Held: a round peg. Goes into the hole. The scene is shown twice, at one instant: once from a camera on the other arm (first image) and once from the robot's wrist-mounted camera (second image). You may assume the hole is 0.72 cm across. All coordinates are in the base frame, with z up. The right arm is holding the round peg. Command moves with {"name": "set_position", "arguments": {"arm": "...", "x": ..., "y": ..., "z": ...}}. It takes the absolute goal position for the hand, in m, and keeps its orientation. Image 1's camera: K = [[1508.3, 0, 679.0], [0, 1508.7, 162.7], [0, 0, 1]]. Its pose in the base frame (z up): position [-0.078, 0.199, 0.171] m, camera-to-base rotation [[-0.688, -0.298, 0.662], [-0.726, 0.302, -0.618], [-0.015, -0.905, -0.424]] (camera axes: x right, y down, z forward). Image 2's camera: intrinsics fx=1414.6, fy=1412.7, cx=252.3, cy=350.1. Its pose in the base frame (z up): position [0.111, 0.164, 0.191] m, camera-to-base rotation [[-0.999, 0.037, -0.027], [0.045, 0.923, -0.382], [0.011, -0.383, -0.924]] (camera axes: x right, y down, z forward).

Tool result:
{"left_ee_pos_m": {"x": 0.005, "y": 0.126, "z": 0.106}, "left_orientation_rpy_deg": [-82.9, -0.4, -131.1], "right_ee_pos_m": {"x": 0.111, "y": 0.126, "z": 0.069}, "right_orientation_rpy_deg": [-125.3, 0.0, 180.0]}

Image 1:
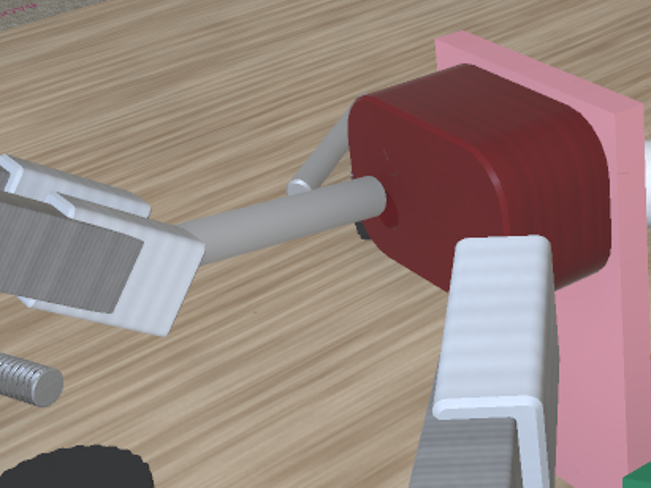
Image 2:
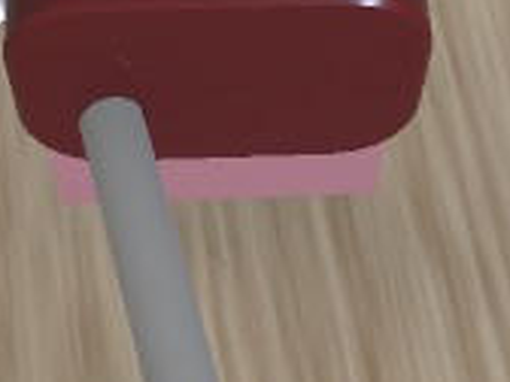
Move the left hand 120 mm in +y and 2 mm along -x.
{"name": "set_position", "arguments": {"arm": "left", "x": 0.003, "y": 0.246, "z": 0.106}}
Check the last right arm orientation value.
[-125.3, 0.0, 180.0]
